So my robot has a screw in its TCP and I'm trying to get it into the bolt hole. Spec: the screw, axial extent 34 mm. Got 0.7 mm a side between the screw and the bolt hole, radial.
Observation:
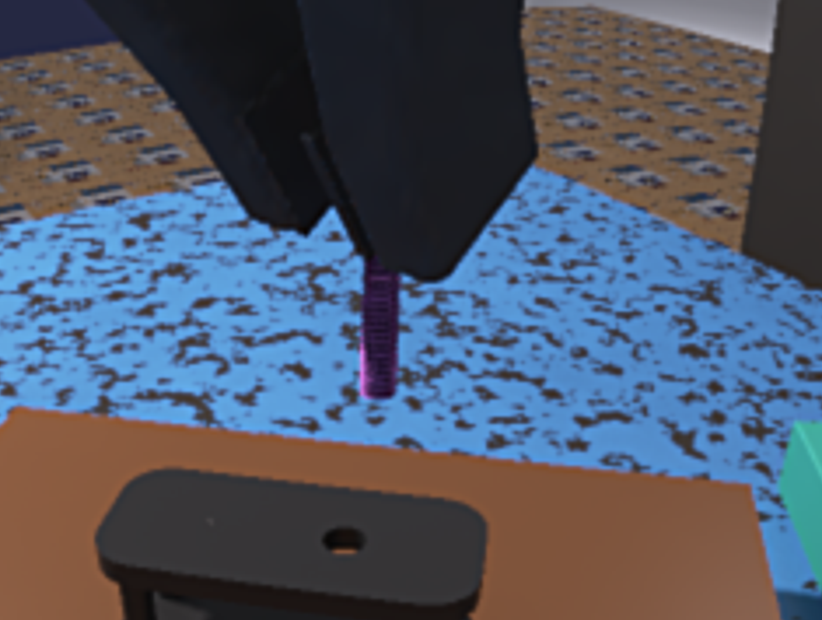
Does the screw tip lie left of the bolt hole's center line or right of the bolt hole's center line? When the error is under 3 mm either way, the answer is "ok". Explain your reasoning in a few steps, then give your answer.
Lower end at (378, 392), bolt hole at (344, 540)
Gap along the axis ≈ 23.6 mm
Pushed straight in, it lands at (375, 539)
Its miss has a component of 30.4 px right
Scale that way ≈ 7.12 px/mm
Offset = 30.4 / 7.12 = 4.3 mm
Answer: right
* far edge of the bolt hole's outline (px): (344, 526)
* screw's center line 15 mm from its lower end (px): (381, 283)
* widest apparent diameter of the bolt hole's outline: 45 px
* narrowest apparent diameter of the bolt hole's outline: 27 px
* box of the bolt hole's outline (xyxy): [322, 526, 367, 553]
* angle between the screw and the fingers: 34°
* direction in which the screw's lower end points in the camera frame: [-0.05, 0.88, 0.47]
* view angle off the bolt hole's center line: 53°
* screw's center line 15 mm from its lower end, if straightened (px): (381, 285)
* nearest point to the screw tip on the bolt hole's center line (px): (345, 393)
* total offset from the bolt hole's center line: 4.3 mm
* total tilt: 2°
